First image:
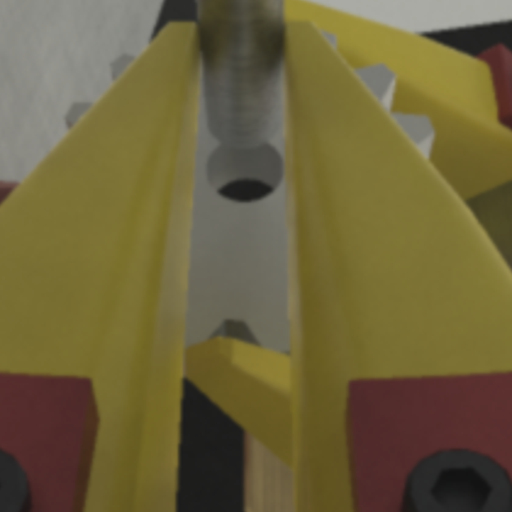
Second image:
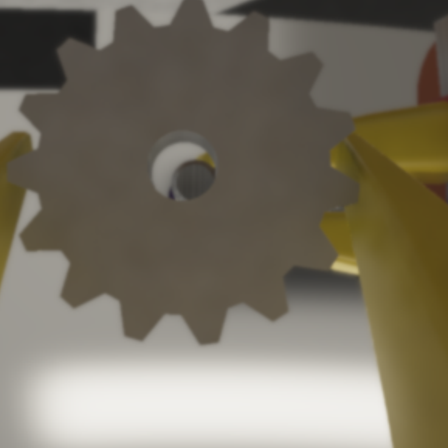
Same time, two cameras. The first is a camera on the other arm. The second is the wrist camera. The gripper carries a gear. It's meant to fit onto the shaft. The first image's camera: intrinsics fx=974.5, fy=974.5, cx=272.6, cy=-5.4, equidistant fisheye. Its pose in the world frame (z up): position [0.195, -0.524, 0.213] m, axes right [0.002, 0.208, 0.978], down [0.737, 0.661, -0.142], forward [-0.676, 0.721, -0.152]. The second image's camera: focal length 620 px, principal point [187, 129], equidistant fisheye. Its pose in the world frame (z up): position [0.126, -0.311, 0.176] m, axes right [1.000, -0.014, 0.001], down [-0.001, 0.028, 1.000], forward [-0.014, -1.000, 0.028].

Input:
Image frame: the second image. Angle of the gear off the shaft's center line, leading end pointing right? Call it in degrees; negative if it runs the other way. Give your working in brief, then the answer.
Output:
Leading end at [184, 173]
10 mm back along its center line: [182, 166]
If it were straight, that would be at [182, 166]
The difference has a component of 0.0 px right
At about 6.6 px/mm, that's 0.0 / 6.6 = 0.0 mm
Its tail end leans asin(0.0 / 10) = 0° that way
Answer: 0
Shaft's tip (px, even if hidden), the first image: [243, 122]
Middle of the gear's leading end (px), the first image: [244, 168]
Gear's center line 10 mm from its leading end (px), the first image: [246, 205]
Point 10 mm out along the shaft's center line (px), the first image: [245, 165]
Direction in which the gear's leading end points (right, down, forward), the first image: [0.01, -0.68, -0.74]
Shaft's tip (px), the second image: [195, 182]
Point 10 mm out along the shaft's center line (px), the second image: [194, 176]
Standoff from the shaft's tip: 13.6 mm
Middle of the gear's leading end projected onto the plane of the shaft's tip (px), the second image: [185, 182]
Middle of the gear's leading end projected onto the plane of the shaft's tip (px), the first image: [243, 110]
